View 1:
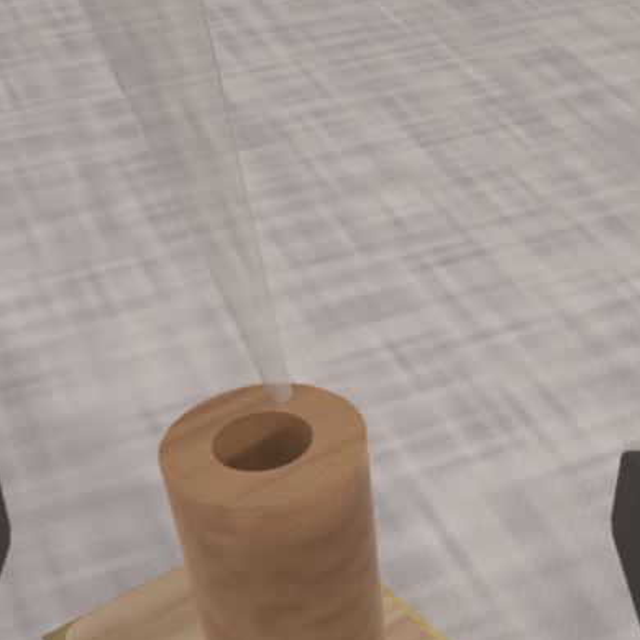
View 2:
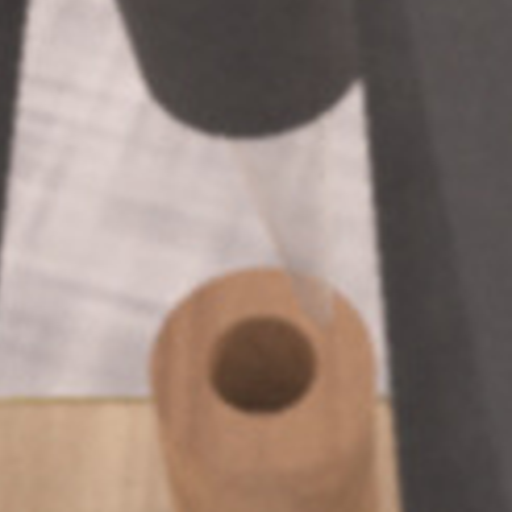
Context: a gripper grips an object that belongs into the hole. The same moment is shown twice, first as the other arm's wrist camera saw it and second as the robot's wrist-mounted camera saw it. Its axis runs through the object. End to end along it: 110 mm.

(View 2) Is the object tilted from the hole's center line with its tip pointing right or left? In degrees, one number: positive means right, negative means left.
5
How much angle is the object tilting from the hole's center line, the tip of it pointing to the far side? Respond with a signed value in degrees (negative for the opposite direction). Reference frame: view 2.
8
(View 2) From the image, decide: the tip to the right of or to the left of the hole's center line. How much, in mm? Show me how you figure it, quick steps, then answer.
Tip at (320, 315), hole at (262, 364)
Gap along the axis ≈ 8.6 mm
Pushed straight in, it lands at (323, 363)
Its miss has a component of 60.8 px right
Scale that way ≈ 10.05 px/mm
Offset = 60.8 / 10.05 = 6.0 mm
Answer: right, 6.0 mm
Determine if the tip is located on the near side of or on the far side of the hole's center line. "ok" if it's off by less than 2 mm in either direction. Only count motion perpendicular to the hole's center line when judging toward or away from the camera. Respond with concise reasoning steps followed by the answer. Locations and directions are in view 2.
View 2: tip at (320, 315), hole at (262, 364)
View 1: tip at (281, 396), hole at (262, 440)
Let g be the gap along the axis, d the offset away from view 2's camera, and s the offset to the right in view 2
s ≈ 6.1 mm
In view 2 it looks 3.9 mm out along the axis: 0.52 g + 0.85 d - 0.03 s = 3.9
In view 1 it looks 4.0 mm out along the axis: 0.82 g + 0.28 d - 0.49 s = 4.0
Solving: g = 8.7 mm, d = -0.5 mm
Answer: ok
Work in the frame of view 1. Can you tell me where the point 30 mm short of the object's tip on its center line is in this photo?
(174, 90)
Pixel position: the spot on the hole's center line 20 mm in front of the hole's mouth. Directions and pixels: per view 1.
(232, 269)
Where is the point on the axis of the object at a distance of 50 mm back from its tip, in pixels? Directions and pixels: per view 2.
(246, 10)
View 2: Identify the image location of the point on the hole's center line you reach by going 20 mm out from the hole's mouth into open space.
(250, 244)
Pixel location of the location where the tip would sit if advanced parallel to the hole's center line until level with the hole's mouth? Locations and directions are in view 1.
(292, 465)
